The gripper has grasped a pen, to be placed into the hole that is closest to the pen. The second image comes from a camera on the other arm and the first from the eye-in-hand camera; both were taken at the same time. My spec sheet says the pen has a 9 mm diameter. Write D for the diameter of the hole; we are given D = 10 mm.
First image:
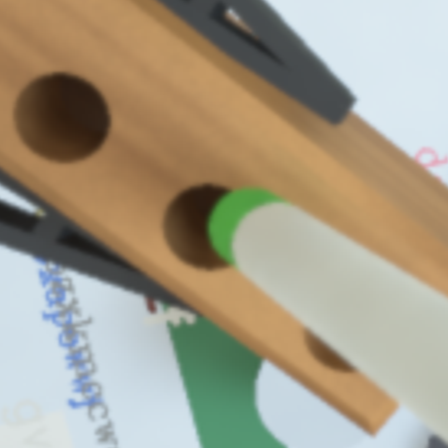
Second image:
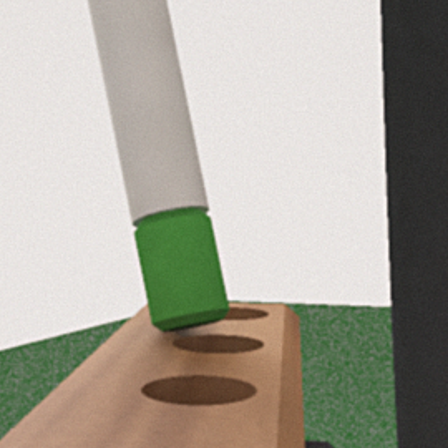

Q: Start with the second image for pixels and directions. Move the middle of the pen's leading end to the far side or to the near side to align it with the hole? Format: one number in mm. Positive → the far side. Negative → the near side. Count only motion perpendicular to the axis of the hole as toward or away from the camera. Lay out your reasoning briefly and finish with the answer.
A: The second image: leading end at (192, 325), hole at (218, 343)
The first image: leading end at (249, 225), hole at (209, 227)
Let g be the gap along the axis, d the offset away from the second image's camera, and s the offset to the right in the second image
s ≈ -2.8 mm
In the second image it looks 2.0 mm out along the axis: 0.98 g + 0.21 d = 2.0
In the first image it looks 3.5 mm across the axis (right is positive): 1.0 d = 3.5
Solving: g = 1.3 mm, d = 3.5 mm
Answer: -3.5

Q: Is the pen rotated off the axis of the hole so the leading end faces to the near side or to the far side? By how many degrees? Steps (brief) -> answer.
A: If it were straight, the pen would be seen about 79° from end-on
It's seen about 94° from end-on
Its back end leans 94 - 79 = 15° to the far side, so its leading end points to the near side
Answer: 15° to the near side

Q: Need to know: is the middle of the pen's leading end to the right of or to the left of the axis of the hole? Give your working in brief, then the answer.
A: Leading end at (192, 325), hole at (218, 343)
Gap along the axis ≈ 1.3 mm
Pushed straight in, it lands at (192, 337)
Its miss has a component of 25.7 px left
Scale that way ≈ 9.03 px/mm
Offset = 25.7 / 9.03 = 2.8 mm
Answer: left

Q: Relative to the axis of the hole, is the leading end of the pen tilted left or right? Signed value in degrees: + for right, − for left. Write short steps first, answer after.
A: Leading end at (192, 325)
30 mm back along its center line: (140, 67)
If it were straight, that would be at (193, 43)
The difference has a component of 56.3 px left
At about 9.17 px/mm, that's 56.3 / 9.17 = 6.1 mm
Its back end leans asin(6.1 / 30) = 12° that way, so its leading end points right
Answer: 12
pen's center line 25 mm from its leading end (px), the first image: (306, 266)
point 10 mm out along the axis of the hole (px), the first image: (196, 246)
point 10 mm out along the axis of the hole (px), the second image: (219, 251)
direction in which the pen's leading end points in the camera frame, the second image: [0.20, 0.98, -0.04]
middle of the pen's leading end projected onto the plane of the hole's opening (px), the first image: (250, 223)

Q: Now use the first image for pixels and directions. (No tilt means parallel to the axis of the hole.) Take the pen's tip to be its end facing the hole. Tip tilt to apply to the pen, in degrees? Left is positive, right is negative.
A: -19°
